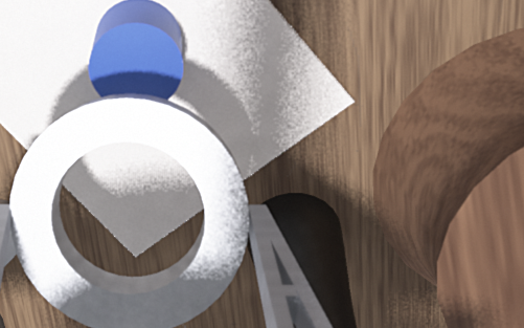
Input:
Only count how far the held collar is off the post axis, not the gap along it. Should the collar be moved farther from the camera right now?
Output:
No
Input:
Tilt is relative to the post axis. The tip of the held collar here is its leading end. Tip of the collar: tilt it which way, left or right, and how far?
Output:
3.4° to the left
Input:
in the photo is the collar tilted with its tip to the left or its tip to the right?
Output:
right
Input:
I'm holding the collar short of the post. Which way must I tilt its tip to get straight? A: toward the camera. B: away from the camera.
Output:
A
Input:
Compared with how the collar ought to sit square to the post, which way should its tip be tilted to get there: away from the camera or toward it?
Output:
Toward it
